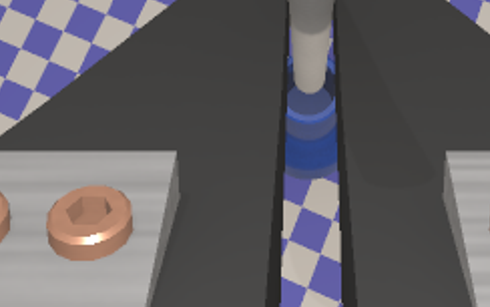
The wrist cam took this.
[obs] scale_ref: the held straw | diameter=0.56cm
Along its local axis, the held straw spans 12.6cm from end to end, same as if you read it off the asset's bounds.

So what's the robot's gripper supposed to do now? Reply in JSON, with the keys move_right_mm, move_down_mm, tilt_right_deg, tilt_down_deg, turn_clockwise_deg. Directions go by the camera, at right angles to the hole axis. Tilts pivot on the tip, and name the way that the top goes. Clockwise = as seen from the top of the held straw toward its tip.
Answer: {"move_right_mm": -0.2, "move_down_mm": 1.6, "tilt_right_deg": 0, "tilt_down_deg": 0, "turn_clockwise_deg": 0}
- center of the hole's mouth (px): [308, 86]
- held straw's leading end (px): [309, 77]
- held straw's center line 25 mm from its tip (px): [310, 53]
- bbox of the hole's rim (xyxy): [280, 58, 336, 115]
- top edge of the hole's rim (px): [308, 58]
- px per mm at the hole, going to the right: 5.5
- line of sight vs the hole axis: 8 deg

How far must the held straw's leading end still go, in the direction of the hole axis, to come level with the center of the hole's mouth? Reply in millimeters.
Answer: Unclear when looking along the axis: about 0 to 13 mm. A look from the side would settle it.
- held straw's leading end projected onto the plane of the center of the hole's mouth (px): [309, 77]
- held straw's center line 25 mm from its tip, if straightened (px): [309, 53]
